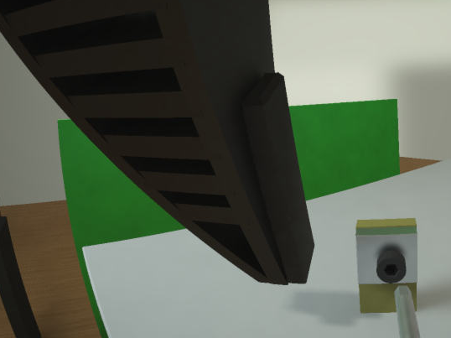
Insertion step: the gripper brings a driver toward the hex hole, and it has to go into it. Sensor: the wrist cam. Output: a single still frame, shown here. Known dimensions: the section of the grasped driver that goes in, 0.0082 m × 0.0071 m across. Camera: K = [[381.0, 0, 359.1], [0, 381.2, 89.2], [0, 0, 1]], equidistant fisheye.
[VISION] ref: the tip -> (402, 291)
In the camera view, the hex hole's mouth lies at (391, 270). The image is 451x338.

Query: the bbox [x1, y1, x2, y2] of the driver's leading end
[395, 285, 409, 296]
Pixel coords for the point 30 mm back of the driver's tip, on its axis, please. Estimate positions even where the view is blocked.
(407, 324)
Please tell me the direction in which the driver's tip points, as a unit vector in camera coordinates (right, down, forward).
[0.02, 0.00, 1.00]
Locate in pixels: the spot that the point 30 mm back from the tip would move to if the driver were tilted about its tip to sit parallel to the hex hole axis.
(404, 324)
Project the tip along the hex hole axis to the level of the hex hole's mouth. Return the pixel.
(399, 257)
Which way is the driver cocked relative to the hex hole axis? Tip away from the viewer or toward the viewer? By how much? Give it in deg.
0°
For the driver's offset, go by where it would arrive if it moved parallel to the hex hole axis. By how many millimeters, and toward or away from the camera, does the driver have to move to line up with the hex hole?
8 mm away from the camera.
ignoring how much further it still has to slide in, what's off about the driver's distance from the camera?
it's too close
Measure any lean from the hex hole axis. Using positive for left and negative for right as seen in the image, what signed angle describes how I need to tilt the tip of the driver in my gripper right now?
-2°
